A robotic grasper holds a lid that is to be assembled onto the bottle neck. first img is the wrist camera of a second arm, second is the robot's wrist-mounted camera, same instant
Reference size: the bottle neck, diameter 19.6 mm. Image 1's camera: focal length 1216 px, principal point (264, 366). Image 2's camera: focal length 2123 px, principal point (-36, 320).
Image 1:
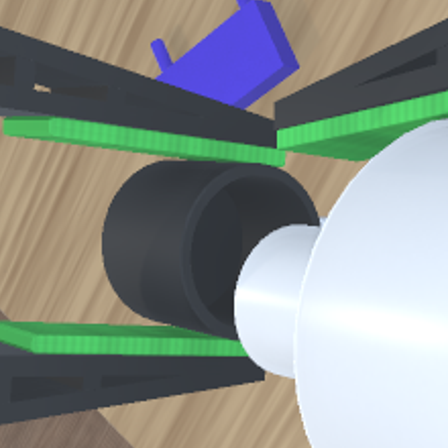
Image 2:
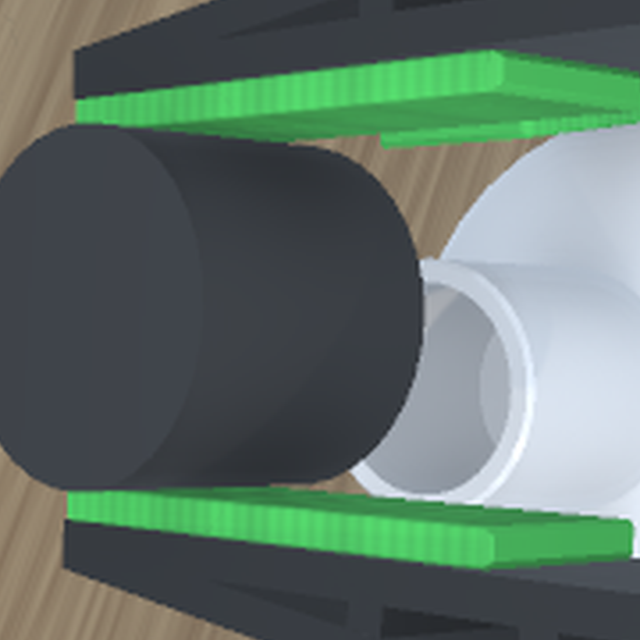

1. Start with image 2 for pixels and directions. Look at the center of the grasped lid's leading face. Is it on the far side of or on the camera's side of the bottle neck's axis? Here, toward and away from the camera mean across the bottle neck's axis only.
Far side
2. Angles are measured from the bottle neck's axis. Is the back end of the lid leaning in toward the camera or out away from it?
away
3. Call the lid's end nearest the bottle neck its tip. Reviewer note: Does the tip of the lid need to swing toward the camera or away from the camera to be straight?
The tip needs to swing 2° away from the camera.
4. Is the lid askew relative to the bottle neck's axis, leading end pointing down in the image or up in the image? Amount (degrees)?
0°
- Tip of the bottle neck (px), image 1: (291, 300)
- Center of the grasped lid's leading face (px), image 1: (255, 253)
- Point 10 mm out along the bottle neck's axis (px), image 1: (244, 291)
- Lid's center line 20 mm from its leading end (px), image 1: (176, 242)
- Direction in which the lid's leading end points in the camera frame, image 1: [0.60, 0.16, -0.78]
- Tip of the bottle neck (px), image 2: (422, 388)
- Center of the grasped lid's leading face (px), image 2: (295, 315)
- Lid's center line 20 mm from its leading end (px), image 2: (86, 307)
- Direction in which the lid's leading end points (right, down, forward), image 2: [0.80, 0.02, 0.61]
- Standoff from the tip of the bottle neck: 11 mm
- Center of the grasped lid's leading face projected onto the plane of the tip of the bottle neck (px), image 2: (397, 319)
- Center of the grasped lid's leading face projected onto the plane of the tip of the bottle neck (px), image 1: (310, 261)
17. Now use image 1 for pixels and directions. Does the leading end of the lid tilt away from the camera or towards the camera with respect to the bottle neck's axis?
Towards
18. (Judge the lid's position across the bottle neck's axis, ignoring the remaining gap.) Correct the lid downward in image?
Yes
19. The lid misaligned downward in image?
No
